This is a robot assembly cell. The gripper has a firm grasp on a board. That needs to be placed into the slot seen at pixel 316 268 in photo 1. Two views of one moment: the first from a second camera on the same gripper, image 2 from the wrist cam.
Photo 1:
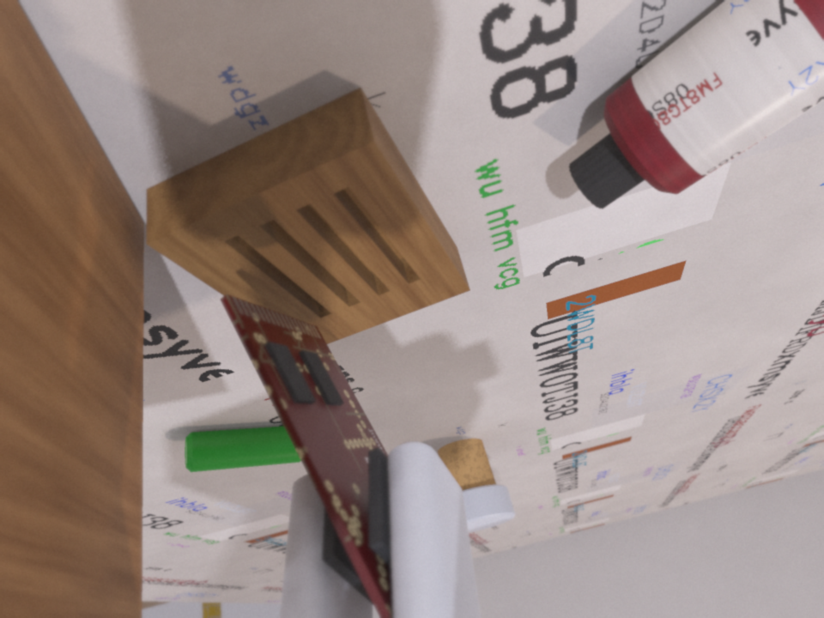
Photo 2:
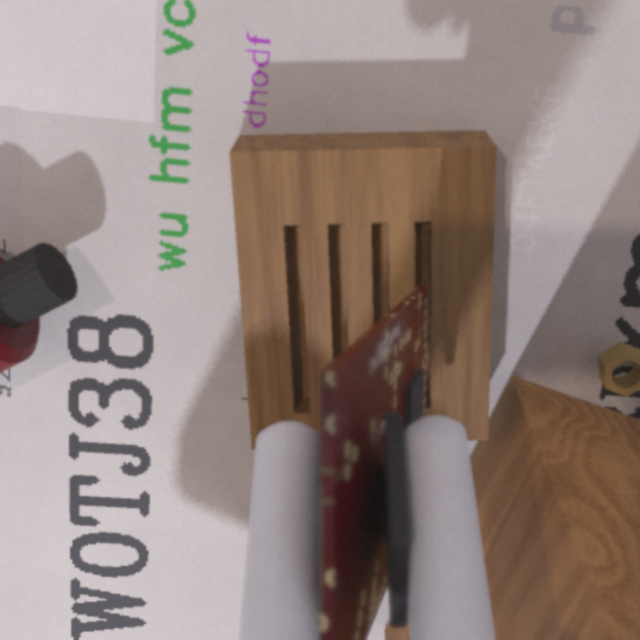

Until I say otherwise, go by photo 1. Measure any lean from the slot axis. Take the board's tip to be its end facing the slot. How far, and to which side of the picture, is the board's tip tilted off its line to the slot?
19.0° to the left
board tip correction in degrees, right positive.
19.0
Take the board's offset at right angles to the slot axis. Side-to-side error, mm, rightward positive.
-9.9 mm
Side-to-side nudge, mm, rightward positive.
9.9 mm
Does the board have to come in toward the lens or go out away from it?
out
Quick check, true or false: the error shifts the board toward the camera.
True
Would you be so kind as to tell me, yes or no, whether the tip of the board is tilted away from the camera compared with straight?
No
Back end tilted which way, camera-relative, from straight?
Away from the camera.
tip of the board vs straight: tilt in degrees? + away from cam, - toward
-7.6°
